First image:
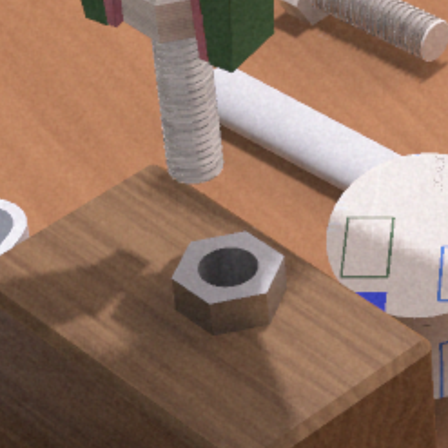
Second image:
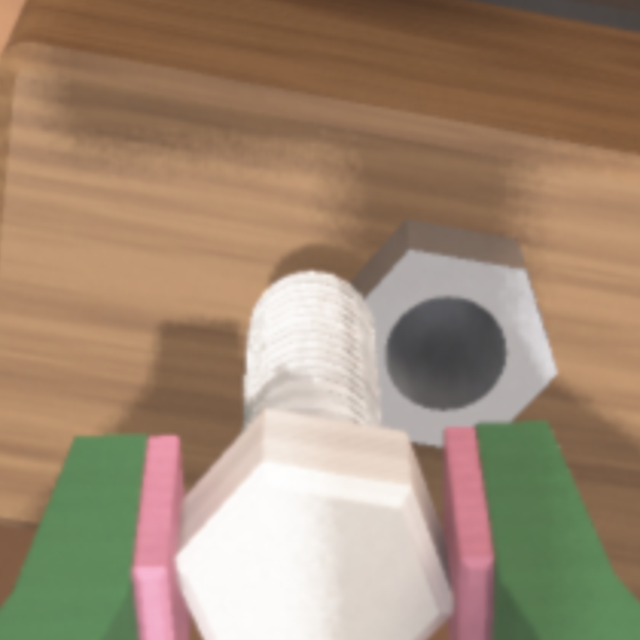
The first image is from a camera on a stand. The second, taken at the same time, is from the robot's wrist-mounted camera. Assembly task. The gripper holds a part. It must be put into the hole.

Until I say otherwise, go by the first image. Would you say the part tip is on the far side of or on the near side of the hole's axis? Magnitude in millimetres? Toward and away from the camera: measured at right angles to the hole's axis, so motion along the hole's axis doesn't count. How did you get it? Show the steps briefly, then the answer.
The first image: leading end at (195, 167), hole at (228, 267)
The second image: leading end at (311, 329), hole at (445, 354)
Let g be the gap along the axis, d the offset away from the first image's camera, and s the offset to the right in the first image
s ≈ -3.6 mm
In the first image it looks 17.6 mm out along the axis: 0.76 g + 0.65 d = 17.6
In the second image it looks -3.6 mm out along the axis: 0.4 g - 0.77 d - 0.49 s = -3.6
Solving: g = 11.9 mm, d = 13.2 mm
=> 13.2 mm to the far side
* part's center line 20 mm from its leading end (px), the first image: (184, 75)
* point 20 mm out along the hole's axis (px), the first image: (218, 176)
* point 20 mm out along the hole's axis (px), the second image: (461, 458)
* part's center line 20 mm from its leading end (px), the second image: (312, 440)
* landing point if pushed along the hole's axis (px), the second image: (310, 273)
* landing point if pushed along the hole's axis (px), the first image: (201, 221)
